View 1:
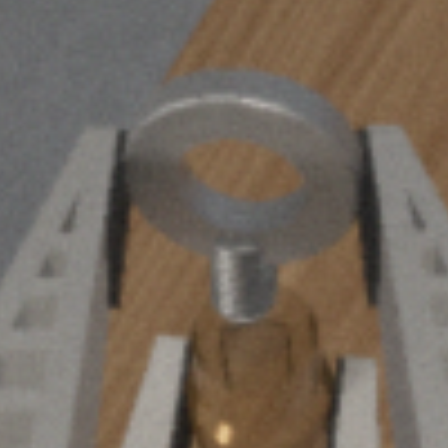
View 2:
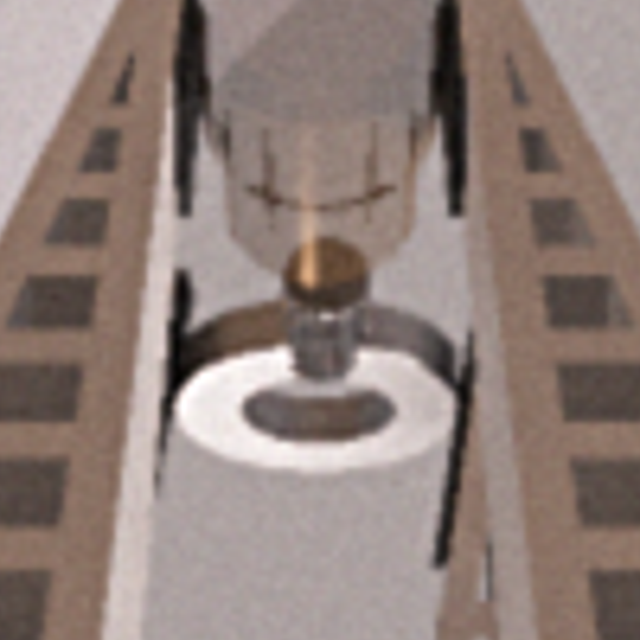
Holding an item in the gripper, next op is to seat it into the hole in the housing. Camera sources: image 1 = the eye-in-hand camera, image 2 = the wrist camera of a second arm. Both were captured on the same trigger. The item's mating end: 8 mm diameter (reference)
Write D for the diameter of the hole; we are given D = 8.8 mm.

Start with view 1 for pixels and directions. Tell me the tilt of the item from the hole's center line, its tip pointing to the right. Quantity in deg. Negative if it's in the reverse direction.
-4

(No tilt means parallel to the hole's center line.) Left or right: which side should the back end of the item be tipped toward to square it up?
Left

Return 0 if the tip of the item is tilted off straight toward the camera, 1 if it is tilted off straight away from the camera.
0
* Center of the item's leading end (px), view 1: (243, 297)
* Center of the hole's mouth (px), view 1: (254, 334)
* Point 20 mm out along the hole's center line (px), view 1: (244, 241)
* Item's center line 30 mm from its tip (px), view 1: (242, 116)
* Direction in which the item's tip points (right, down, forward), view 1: [-0.01, 0.75, 0.67]
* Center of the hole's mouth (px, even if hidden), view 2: (319, 204)
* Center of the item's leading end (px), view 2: (327, 275)
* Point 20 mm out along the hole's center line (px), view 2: (319, 341)
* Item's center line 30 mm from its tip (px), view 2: (314, 426)
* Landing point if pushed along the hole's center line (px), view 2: (327, 210)
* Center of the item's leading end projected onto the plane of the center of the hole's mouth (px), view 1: (248, 338)

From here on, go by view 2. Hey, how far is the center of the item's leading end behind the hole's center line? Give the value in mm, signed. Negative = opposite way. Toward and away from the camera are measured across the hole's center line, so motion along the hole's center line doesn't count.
-0.6
